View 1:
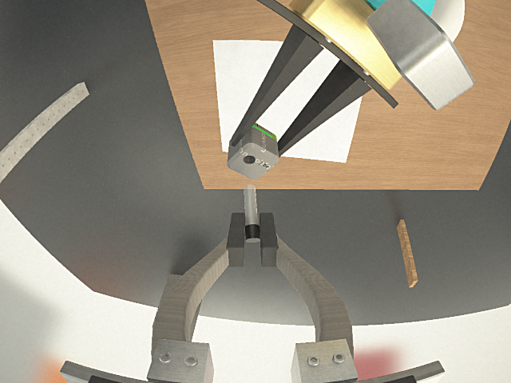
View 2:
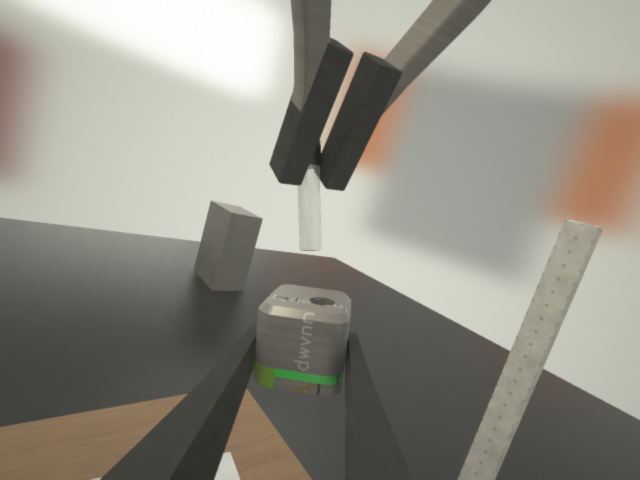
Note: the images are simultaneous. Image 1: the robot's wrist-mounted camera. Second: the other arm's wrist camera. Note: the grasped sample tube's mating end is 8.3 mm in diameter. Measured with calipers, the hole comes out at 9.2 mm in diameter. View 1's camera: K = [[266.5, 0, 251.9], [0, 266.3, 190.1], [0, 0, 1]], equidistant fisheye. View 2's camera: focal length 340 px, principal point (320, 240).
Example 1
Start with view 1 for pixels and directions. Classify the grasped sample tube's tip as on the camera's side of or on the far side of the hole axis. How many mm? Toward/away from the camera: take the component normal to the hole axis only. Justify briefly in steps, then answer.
View 1: leading end at (249, 186), hole at (249, 159)
View 2: leading end at (310, 250), hole at (322, 301)
Let g be the gap along the axis, d the offset away from view 1's camera, and s the offset to the right in view 1
s ≈ 0.2 mm
In view 1 it looks 19.3 mm out along the axis: 0.72 g + 0.7 d = 19.3
In view 2 it looks 18.0 mm out along the axis: 0.95 g + 0.25 d - 0.16 s = 18.0
Solving: g = 16.1 mm, d = 11.0 mm
Answer: far side, 11.0 mm
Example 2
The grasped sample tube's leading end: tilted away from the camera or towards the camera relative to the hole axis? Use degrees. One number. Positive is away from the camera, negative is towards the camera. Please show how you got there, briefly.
Leading end at (249, 186)
30 mm back along its center line: (252, 225)
If it were straight, that would be at (249, 222)
The difference has a component of 3.7 px away from the camera
At about 0.76 px/mm, that's 3.7 / 0.76 = 4.9 mm
Its rear end leans asin(4.9 / 30) = 9° that way, so its leading end points towards the camera
Answer: -9
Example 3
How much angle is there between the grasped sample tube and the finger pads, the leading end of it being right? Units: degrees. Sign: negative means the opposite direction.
-4
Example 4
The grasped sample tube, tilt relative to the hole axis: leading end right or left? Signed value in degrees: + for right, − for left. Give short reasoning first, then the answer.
Leading end at (249, 186)
30 mm back along its center line: (252, 225)
If it were straight, that would be at (249, 222)
The difference has a component of 3.1 px right
At about 1.51 px/mm, that's 3.1 / 1.51 = 2.1 mm
Its rear end leans asin(2.1 / 30) = 4° that way, so its leading end points left
Answer: -4
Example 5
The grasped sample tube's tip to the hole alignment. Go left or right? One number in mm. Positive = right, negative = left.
-0.2
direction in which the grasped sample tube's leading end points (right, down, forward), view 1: [-0.07, -0.88, 0.47]
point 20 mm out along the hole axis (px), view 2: (328, 245)
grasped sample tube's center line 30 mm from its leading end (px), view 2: (308, 169)
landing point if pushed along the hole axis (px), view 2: (306, 291)
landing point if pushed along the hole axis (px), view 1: (249, 170)
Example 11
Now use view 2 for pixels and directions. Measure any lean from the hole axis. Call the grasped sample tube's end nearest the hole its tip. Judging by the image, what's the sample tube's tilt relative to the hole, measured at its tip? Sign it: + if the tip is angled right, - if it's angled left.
8°
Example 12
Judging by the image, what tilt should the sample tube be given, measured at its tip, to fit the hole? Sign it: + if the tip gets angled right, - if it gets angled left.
-8°
